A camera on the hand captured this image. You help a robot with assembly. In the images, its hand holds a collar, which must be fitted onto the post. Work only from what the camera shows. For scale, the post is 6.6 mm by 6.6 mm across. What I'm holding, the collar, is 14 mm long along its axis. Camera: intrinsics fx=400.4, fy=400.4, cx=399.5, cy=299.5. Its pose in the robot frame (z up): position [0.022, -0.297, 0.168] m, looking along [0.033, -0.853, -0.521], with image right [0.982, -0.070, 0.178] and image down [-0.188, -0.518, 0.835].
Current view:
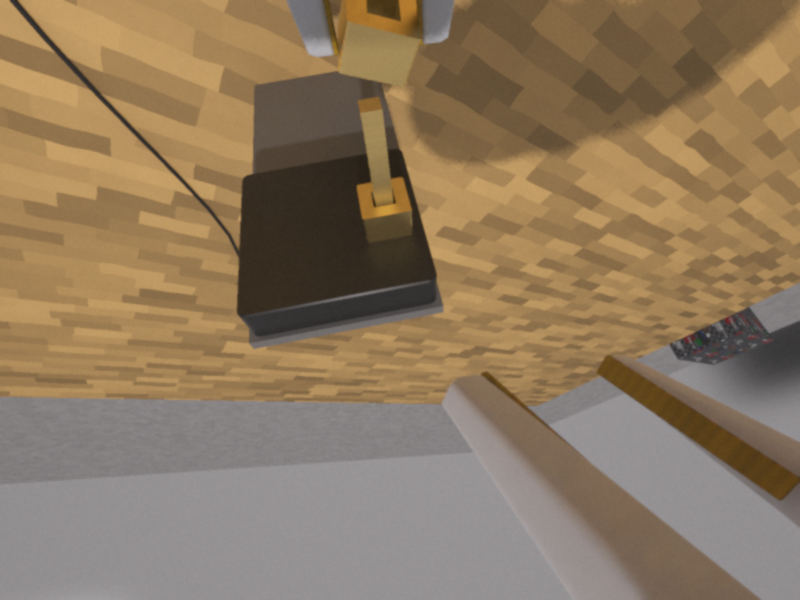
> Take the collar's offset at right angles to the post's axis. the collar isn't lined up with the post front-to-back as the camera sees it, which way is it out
back, away from the camera
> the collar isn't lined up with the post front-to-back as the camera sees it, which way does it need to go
forward, toward the camera
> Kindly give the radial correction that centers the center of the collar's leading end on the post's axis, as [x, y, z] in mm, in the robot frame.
[-2.3, 0.0, 2.1]
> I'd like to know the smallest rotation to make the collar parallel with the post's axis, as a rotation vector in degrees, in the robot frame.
[-11, 0, 19]
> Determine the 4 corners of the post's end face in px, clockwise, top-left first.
[357, 100], [379, 96], [382, 109], [360, 113]
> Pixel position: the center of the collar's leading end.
[371, 57]
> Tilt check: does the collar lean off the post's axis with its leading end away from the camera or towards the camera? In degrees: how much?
10° away
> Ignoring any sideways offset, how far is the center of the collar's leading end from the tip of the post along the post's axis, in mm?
12.4 mm
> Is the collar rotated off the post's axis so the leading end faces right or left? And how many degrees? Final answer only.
19° left
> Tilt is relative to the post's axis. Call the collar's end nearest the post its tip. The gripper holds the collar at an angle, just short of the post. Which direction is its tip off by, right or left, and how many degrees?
Left, 19 degrees
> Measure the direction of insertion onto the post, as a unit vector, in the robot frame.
[0.00, -1.00, 0.00]
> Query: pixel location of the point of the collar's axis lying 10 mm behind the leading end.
[379, 21]
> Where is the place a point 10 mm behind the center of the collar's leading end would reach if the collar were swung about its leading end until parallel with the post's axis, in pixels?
[365, 16]
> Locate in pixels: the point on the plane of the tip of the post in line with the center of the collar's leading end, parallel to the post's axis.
[376, 99]
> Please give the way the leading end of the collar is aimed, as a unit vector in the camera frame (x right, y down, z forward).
[-0.28, 0.38, 0.88]
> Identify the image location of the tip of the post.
[369, 104]
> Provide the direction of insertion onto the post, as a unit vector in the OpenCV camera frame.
[0.07, 0.52, 0.85]
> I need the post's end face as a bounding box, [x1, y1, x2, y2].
[357, 96, 382, 113]
